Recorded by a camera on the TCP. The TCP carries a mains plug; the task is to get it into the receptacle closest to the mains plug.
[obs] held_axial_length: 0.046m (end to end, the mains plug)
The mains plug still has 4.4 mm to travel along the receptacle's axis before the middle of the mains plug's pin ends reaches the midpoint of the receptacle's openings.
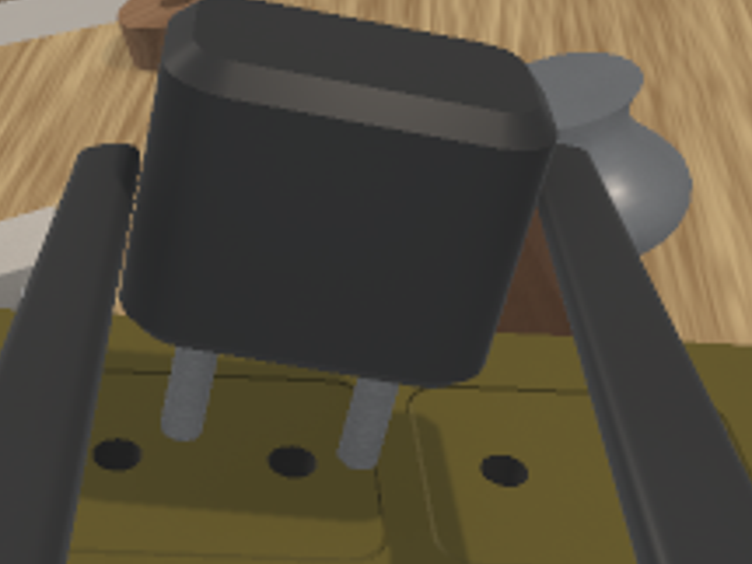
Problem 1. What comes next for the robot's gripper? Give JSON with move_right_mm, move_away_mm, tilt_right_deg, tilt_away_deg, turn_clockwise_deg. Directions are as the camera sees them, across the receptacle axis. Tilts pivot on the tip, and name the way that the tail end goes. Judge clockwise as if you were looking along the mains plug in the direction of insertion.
{"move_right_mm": -6.7, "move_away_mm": 2.4, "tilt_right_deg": -7, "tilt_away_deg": 0, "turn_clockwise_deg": -2}

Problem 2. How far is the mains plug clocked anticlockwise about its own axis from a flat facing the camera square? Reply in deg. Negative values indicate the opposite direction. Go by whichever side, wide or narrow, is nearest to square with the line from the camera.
7.9

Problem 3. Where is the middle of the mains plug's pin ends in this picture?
(268, 445)

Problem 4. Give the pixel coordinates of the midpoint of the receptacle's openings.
(205, 458)

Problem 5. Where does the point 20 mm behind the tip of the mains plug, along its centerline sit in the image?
(307, 288)

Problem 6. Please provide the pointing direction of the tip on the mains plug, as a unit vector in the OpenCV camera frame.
[-0.20, 0.87, 0.46]

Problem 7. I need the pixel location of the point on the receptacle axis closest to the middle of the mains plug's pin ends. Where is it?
(207, 425)

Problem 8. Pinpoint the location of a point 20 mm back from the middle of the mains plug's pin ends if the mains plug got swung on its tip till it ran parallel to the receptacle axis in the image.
(284, 286)

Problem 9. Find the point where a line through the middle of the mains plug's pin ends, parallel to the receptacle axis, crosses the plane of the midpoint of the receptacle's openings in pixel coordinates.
(265, 477)

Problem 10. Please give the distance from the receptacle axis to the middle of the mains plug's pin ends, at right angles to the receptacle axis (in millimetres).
7.1
